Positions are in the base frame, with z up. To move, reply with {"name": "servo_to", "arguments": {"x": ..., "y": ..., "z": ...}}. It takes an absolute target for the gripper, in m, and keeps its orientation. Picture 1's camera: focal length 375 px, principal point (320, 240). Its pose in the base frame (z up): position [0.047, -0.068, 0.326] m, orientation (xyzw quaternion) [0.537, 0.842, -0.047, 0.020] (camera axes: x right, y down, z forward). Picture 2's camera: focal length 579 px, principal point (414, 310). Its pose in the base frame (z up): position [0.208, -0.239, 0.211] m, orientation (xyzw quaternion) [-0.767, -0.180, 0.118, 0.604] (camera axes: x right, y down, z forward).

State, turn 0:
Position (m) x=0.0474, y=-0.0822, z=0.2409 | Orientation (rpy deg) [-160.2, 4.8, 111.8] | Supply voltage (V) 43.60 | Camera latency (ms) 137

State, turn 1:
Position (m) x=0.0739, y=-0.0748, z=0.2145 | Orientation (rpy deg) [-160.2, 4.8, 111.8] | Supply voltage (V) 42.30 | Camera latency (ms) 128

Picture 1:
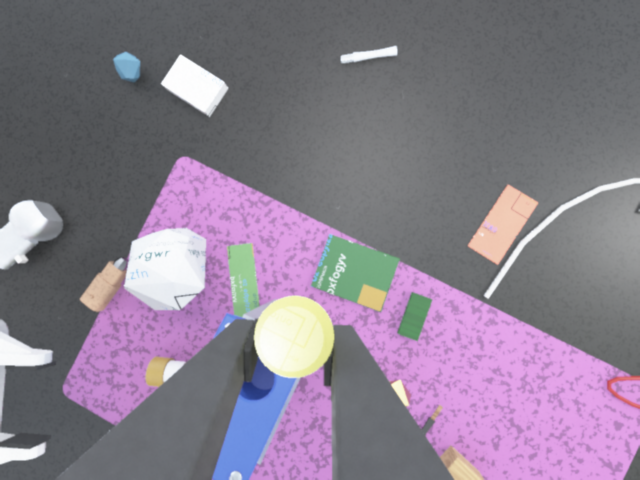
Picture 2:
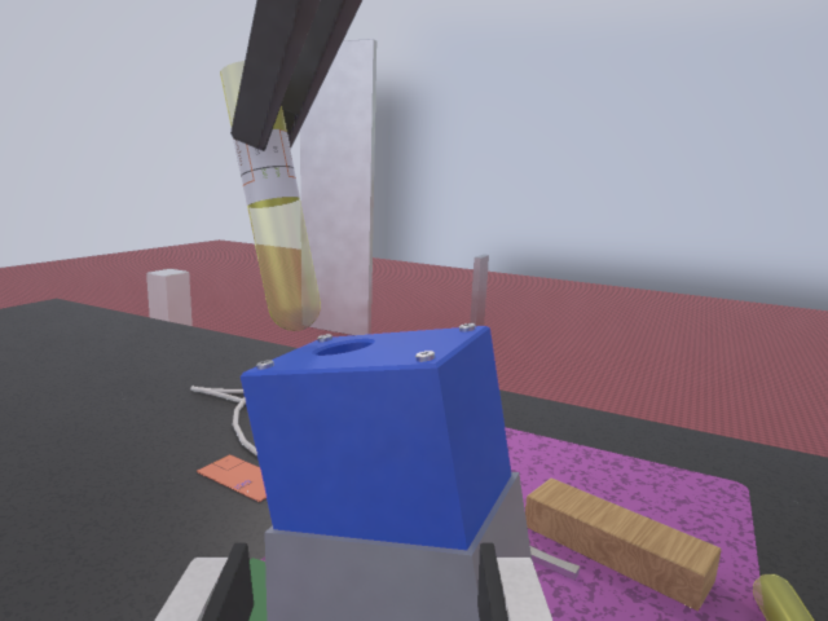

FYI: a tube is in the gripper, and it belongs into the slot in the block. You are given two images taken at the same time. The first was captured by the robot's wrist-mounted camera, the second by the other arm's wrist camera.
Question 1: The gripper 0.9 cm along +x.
{"name": "servo_to", "arguments": {"x": 0.0829, "y": -0.0748, "z": 0.2145}}
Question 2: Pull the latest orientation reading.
[-160.2, 4.8, 111.8]
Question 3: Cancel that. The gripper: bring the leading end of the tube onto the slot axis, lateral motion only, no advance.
{"name": "servo_to", "arguments": {"x": 0.0949, "y": -0.0818, "z": 0.2192}}
